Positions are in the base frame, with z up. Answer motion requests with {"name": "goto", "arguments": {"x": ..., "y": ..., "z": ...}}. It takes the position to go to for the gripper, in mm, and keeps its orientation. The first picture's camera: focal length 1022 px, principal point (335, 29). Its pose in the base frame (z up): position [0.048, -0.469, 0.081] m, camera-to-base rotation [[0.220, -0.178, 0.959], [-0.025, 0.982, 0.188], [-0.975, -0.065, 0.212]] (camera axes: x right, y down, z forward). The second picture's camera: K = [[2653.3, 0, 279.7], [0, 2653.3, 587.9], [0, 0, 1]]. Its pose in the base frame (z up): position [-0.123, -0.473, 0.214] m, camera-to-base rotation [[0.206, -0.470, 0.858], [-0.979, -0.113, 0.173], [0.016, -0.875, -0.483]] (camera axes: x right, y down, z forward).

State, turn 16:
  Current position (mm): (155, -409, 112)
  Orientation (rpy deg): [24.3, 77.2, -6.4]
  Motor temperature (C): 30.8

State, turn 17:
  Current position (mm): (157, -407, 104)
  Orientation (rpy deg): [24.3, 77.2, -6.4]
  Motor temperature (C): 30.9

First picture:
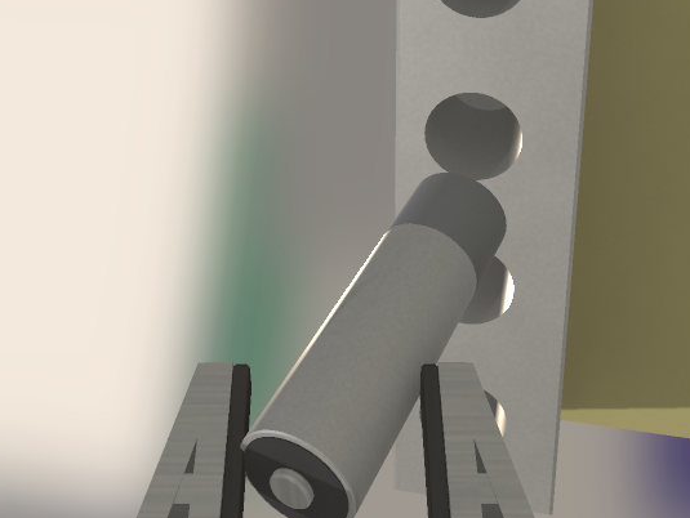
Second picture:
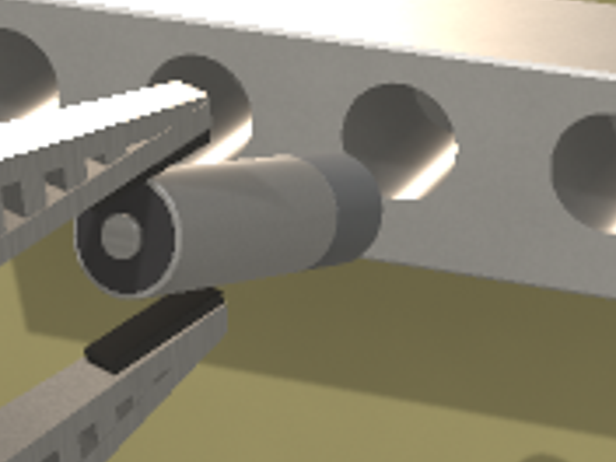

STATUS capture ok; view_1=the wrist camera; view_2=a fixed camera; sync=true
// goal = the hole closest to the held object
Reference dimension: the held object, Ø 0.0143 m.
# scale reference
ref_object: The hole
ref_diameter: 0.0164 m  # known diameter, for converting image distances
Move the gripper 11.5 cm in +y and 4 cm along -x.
{"name": "goto", "arguments": {"x": 117, "y": -292, "z": 104}}
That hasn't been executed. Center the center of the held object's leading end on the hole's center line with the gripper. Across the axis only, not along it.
{"name": "goto", "arguments": {"x": 157, "y": -407, "z": 105}}
